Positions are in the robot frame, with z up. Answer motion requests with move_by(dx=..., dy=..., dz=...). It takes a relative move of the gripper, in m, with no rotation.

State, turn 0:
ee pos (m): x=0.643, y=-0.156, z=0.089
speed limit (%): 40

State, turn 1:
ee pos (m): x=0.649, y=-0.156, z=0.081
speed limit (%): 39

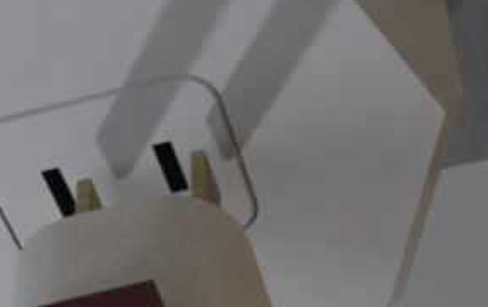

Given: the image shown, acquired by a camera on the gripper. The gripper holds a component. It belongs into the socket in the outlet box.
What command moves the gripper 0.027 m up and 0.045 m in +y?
move_by(dx=0.000, dy=0.045, dz=0.027)
